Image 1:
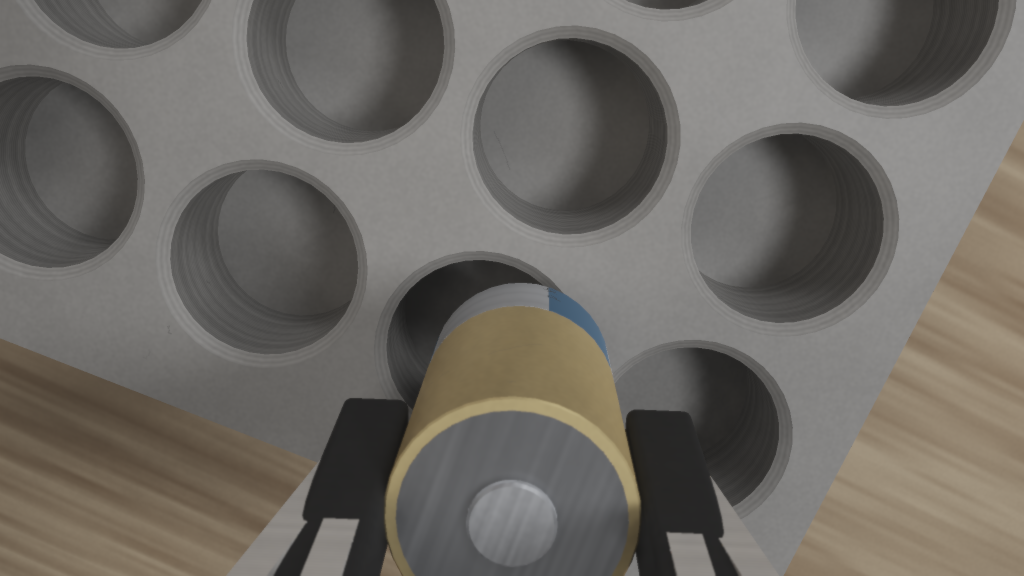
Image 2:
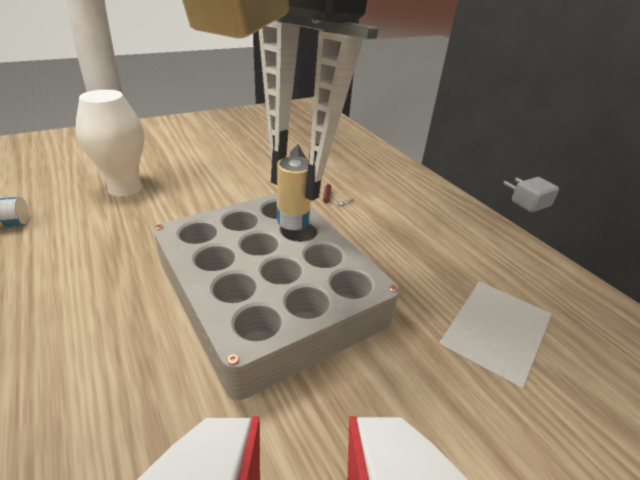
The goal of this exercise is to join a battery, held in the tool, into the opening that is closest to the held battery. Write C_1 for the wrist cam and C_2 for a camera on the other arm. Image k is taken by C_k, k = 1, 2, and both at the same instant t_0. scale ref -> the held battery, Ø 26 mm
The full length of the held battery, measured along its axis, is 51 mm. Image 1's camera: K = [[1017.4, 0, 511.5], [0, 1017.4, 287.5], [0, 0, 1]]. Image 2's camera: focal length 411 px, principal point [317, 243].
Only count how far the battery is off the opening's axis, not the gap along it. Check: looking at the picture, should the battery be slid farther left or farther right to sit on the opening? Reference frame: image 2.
Farther right
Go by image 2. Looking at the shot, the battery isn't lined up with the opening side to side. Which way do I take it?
Right
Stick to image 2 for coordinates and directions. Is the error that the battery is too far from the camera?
Yes
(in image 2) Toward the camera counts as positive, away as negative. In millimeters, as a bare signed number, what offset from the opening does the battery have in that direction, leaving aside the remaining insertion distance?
-4.3
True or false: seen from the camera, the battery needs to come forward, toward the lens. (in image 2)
True
